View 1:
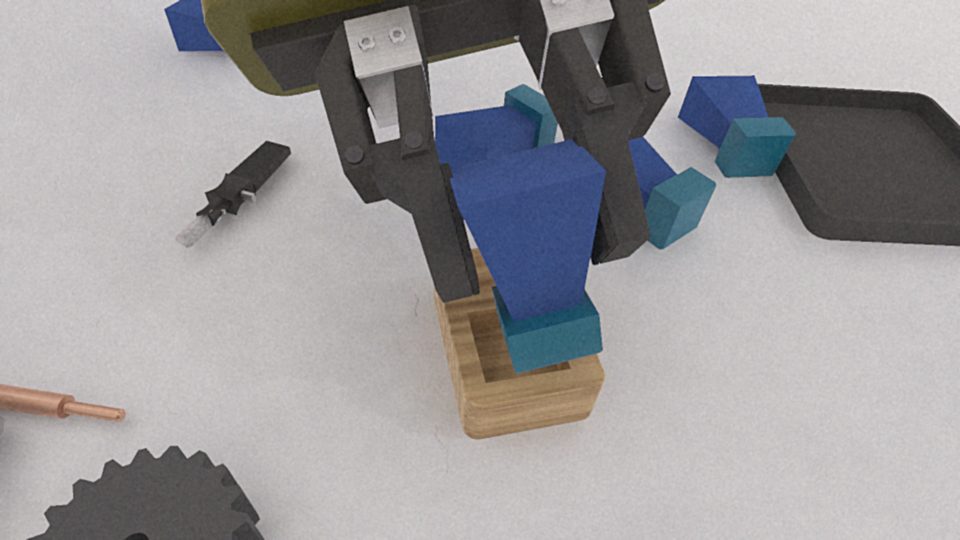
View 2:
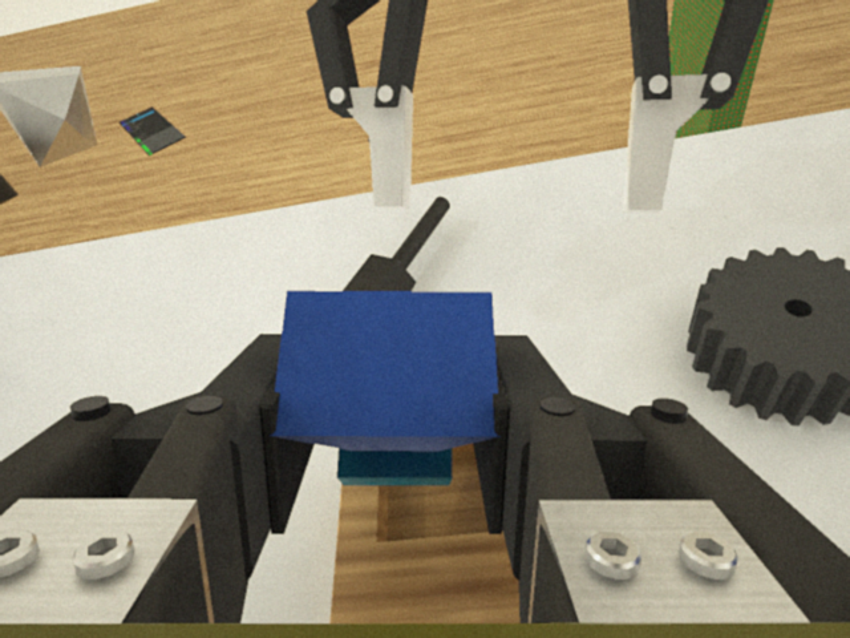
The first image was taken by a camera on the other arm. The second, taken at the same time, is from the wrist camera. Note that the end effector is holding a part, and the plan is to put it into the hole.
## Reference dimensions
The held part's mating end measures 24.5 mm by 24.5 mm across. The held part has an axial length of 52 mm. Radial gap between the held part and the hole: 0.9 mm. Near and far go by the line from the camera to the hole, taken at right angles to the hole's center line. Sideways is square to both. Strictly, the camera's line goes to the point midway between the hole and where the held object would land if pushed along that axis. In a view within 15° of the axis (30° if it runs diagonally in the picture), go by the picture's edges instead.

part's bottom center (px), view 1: (548, 337)
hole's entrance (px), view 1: (517, 339)
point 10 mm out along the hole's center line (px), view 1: (520, 320)
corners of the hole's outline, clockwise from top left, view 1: (466, 312), (545, 301), (571, 368), (485, 383)
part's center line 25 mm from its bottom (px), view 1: (536, 264)
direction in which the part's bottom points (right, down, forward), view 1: [0.19, 0.83, 0.52]
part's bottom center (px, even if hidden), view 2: (397, 434)
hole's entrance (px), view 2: (430, 483)
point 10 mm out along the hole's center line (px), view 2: (422, 464)
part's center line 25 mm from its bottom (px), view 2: (394, 406)
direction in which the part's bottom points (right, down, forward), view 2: [-0.01, 0.41, 0.91]
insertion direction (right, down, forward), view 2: [0.18, 0.66, 0.73]
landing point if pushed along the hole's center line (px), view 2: (407, 456)
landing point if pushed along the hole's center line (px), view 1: (542, 358)
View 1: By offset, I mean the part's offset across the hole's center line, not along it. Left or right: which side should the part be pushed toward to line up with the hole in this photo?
left
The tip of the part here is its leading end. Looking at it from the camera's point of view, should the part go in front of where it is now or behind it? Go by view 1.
behind
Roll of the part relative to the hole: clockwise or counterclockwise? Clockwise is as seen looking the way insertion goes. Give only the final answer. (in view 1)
clockwise
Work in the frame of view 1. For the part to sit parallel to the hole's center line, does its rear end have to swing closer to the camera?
yes
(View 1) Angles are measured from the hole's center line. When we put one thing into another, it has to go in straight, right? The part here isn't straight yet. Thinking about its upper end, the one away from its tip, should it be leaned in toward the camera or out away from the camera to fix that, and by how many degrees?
In toward the camera, 12.0 degrees.
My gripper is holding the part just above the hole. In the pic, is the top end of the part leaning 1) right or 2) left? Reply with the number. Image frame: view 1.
2
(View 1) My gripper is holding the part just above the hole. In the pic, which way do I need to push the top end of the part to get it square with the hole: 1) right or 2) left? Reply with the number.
1
